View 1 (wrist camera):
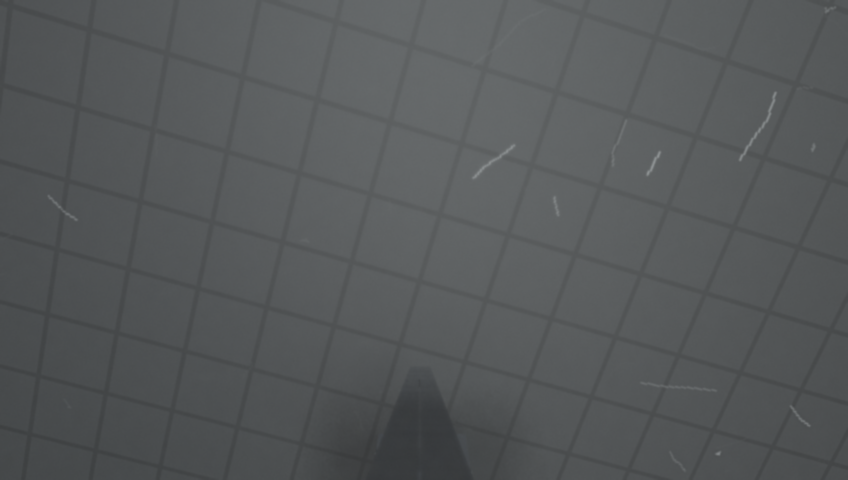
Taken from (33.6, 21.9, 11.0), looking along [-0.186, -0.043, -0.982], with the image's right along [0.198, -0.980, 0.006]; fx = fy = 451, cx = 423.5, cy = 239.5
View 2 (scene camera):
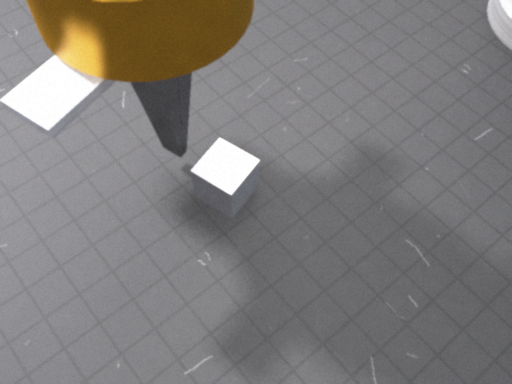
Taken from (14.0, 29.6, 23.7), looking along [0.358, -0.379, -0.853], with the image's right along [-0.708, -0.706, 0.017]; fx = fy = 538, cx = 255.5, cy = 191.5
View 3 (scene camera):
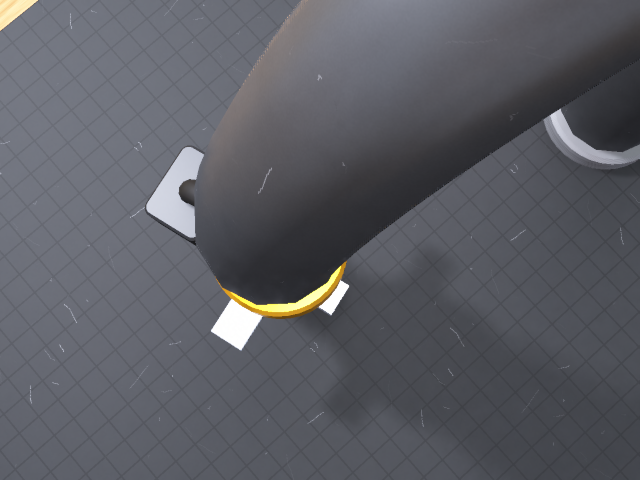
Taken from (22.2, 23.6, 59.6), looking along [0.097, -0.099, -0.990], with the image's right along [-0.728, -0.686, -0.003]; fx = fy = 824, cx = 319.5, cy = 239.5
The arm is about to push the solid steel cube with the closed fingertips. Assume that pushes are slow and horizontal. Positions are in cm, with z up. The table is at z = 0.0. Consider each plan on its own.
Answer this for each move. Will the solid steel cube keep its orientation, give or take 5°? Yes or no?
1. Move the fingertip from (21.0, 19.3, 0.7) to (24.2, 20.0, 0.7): Yes
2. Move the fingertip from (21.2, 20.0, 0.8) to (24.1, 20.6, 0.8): No
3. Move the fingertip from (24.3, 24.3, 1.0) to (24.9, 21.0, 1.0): Yes
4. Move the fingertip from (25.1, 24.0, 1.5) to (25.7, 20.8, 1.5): No
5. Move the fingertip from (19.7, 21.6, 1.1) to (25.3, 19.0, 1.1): No
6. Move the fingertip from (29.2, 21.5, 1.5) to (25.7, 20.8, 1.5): No
